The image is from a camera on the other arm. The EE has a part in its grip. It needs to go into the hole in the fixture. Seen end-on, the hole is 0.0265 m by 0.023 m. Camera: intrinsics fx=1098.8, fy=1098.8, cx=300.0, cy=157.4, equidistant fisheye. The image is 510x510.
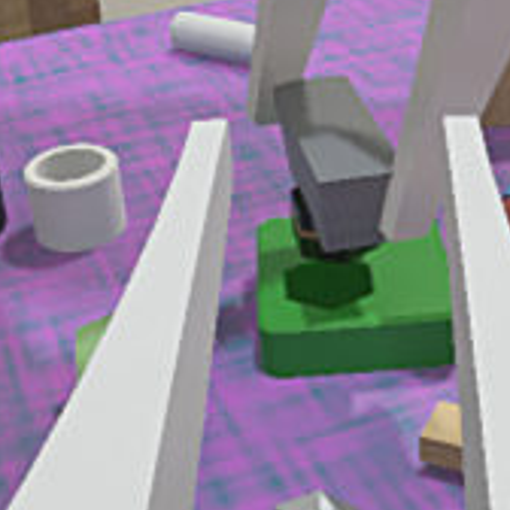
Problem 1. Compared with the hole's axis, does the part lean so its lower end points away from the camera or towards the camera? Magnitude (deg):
1° away
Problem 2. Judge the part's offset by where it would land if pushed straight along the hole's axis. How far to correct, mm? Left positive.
2.7 mm
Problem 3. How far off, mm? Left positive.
-2.7 mm
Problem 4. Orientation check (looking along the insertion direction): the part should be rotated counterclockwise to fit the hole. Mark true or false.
False
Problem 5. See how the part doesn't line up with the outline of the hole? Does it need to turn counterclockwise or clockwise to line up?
clockwise
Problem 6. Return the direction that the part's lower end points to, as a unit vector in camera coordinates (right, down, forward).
[0.04, 0.88, 0.47]
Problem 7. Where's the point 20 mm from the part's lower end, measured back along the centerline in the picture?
(334, 175)
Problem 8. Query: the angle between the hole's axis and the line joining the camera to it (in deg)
57
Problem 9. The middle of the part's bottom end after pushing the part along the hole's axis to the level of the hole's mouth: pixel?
(337, 264)
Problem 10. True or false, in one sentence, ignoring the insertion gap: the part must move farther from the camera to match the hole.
False, it must not move farther from the camera.
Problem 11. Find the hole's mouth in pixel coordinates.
(328, 281)
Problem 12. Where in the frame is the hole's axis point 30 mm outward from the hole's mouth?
(322, 181)
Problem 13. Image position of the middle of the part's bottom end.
(336, 240)
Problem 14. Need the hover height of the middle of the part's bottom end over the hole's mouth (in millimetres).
7.4
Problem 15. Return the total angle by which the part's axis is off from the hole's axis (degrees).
2
